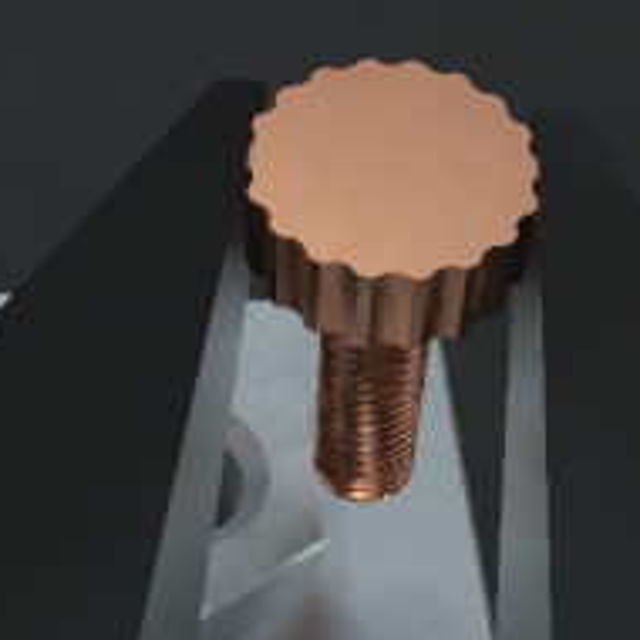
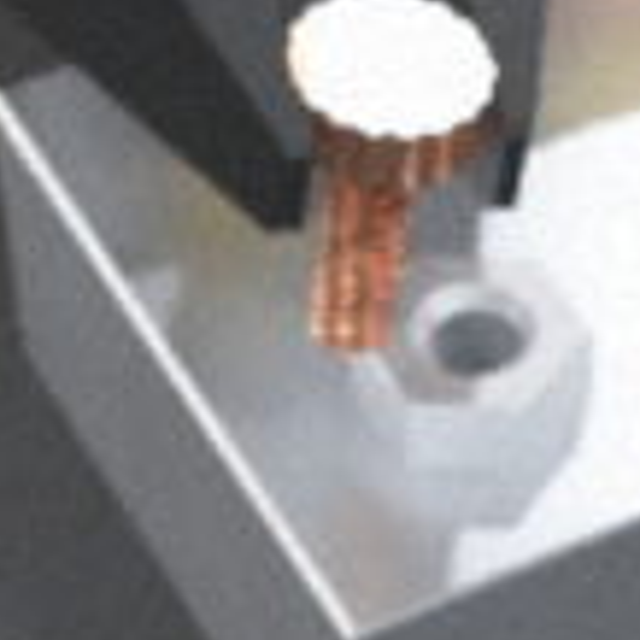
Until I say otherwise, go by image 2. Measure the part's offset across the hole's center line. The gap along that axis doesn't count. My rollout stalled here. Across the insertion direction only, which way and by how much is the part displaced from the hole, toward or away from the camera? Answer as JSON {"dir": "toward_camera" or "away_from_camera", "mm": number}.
{"dir": "toward_camera", "mm": 3}

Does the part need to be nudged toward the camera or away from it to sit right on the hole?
Away from it

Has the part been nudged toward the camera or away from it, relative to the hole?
Toward it

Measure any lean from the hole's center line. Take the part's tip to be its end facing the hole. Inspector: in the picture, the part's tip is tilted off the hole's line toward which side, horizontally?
Left

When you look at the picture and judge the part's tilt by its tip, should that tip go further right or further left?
The tip should go further right.

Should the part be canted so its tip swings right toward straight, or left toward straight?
Right

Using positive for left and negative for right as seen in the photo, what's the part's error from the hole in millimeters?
+9 mm

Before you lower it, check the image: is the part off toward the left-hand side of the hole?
Yes
